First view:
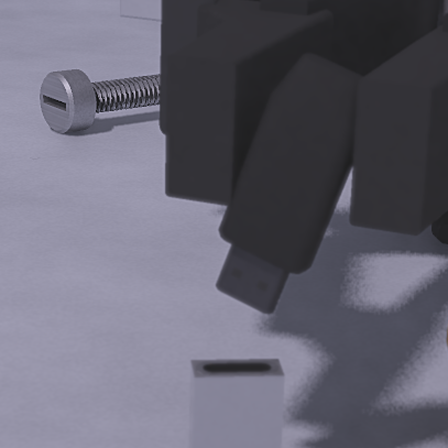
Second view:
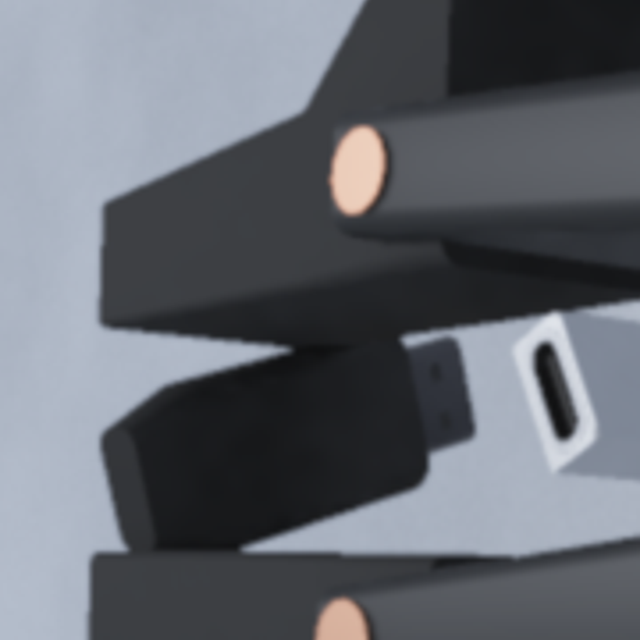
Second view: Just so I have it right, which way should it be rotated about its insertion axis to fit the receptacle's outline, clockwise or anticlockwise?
Anticlockwise
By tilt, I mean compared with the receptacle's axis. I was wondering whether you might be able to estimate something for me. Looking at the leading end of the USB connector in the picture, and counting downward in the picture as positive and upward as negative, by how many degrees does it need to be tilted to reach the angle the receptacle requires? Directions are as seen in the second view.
+17°
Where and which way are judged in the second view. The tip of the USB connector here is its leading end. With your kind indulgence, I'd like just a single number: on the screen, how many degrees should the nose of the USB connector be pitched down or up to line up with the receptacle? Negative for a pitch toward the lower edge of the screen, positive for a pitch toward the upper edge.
-17°
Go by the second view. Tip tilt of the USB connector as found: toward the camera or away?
As found, the tip is tilted 7° away from the camera.
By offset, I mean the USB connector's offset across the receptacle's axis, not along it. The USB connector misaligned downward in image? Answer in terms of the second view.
Yes
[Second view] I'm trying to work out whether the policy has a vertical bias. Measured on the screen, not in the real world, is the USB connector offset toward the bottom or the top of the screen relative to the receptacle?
Bottom
